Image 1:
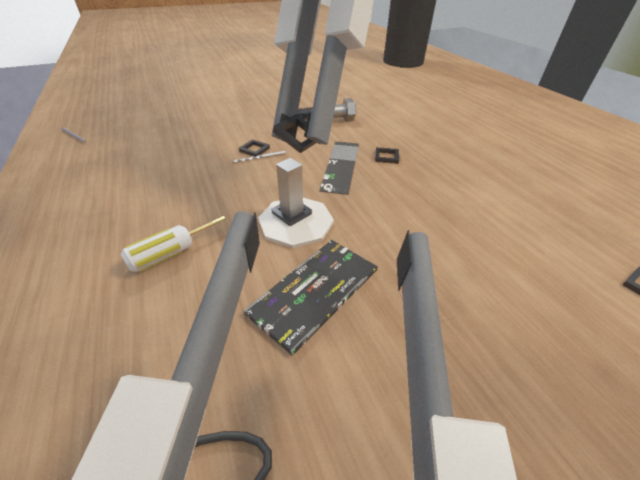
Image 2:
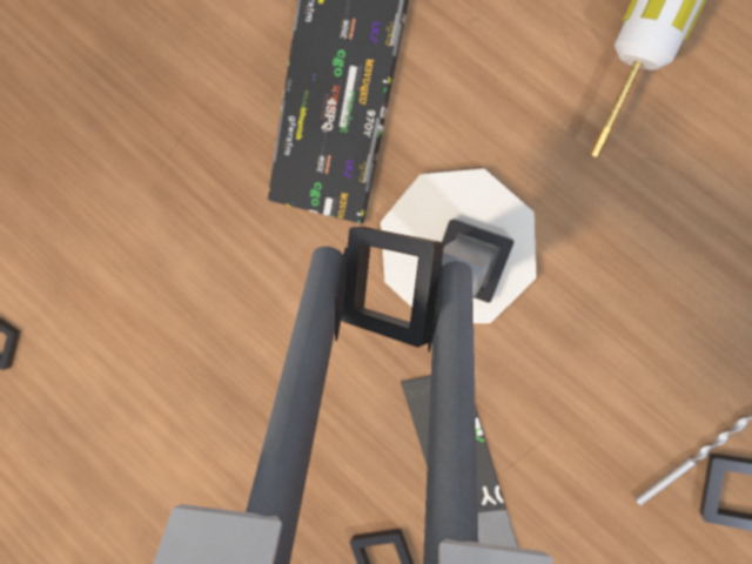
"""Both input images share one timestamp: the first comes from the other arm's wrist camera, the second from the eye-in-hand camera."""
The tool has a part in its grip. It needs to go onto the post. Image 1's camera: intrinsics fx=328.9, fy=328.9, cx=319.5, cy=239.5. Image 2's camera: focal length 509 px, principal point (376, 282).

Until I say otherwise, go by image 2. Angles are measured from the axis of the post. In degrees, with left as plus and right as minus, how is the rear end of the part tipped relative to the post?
+20°
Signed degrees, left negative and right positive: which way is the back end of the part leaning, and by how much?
-20°
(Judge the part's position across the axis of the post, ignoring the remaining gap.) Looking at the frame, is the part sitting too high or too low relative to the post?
Too high
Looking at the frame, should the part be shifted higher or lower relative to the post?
Lower
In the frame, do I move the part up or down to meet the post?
down
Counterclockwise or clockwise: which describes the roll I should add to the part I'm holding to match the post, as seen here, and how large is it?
Clockwise, 11°.
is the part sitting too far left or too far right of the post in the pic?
too far left
